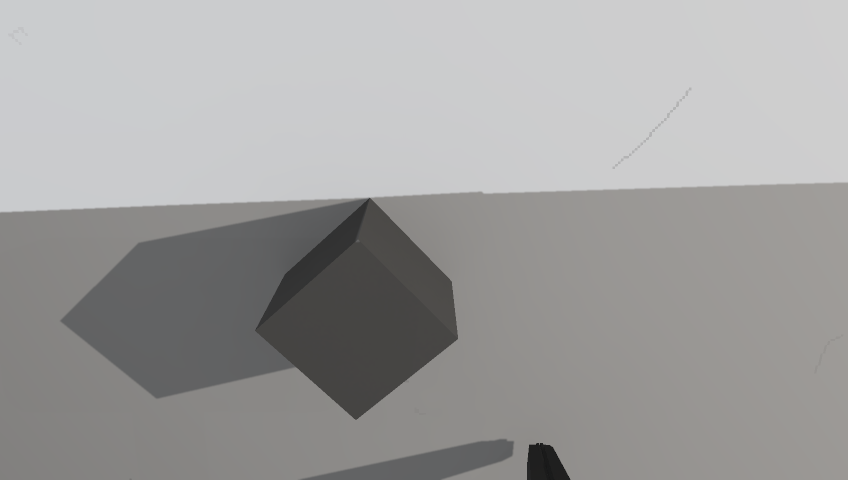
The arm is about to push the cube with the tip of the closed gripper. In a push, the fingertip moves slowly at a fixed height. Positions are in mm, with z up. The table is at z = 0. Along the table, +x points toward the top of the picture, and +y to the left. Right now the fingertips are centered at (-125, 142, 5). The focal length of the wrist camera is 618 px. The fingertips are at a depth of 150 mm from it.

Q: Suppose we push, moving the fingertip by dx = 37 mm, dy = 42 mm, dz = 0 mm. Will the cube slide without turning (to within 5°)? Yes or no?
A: No
